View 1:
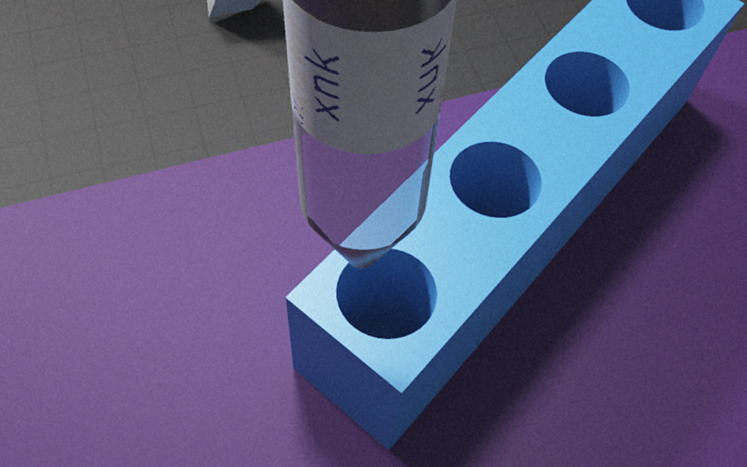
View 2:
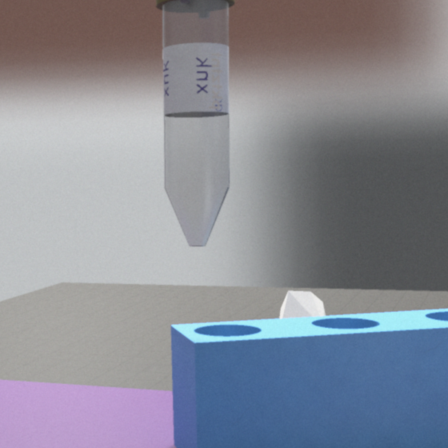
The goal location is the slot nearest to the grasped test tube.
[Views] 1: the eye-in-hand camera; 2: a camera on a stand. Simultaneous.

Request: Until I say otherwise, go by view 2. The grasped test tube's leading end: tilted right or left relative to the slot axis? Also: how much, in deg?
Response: 0.8 degrees left
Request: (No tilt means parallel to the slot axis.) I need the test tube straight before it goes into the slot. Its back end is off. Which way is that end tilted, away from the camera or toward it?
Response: Away from the camera.
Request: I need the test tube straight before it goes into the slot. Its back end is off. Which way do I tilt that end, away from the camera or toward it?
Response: Toward the camera.
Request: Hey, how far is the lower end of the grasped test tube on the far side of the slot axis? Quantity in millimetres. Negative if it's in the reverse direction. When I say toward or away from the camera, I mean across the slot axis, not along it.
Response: -2.6
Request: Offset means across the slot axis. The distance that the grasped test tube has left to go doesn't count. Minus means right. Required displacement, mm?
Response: -11.5 mm
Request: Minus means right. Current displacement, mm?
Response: 11.5 mm
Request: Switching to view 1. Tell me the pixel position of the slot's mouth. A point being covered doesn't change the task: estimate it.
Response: x=386, y=292
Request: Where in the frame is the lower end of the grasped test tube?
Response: x=361, y=256
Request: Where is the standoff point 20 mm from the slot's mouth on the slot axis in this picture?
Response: x=391, y=256
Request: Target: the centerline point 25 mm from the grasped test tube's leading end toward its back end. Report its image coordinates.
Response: x=363, y=191
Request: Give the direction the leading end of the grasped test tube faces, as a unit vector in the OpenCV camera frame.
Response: [-0.03, 0.55, 0.83]
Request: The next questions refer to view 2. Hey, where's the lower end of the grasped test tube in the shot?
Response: x=197, y=246
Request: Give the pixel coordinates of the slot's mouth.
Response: x=227, y=330
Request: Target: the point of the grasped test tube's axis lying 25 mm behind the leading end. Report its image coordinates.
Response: x=196, y=184
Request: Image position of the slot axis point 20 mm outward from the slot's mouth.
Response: x=226, y=282
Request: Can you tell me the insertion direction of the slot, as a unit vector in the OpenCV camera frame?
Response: [0.04, 0.99, 0.10]
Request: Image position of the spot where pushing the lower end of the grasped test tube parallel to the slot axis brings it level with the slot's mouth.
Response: x=199, y=331
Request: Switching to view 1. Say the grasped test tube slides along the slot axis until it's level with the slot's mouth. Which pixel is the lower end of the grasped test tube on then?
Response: x=356, y=320
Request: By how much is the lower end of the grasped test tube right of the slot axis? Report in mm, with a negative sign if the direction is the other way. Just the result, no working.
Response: -7.2
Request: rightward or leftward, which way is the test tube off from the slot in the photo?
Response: leftward
